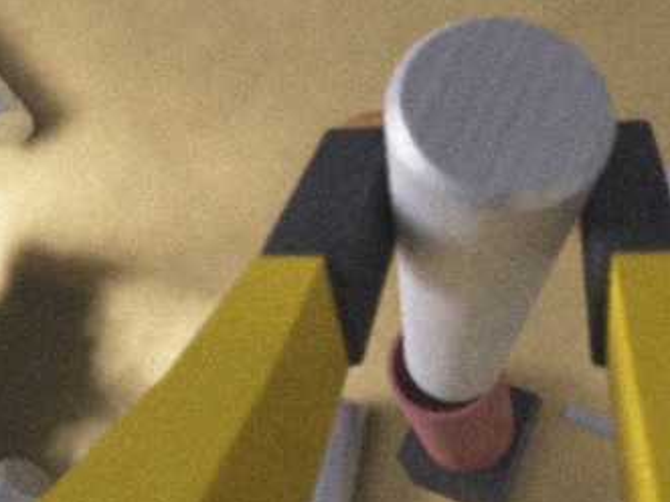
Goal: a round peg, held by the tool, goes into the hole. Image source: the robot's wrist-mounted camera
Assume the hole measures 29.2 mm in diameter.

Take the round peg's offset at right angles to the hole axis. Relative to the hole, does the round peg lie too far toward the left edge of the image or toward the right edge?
It lies too far toward the right edge.
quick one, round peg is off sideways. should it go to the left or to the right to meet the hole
to the left
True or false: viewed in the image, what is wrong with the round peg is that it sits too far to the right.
True
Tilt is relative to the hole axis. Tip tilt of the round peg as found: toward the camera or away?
As found, the tip is tilted 10° away from the camera.
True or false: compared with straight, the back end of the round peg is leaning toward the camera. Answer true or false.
true
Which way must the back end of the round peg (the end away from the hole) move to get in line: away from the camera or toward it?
Away from the camera
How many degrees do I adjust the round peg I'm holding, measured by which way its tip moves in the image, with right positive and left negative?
6°
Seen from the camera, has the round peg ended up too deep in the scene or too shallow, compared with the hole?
Too shallow
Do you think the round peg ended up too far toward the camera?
Yes
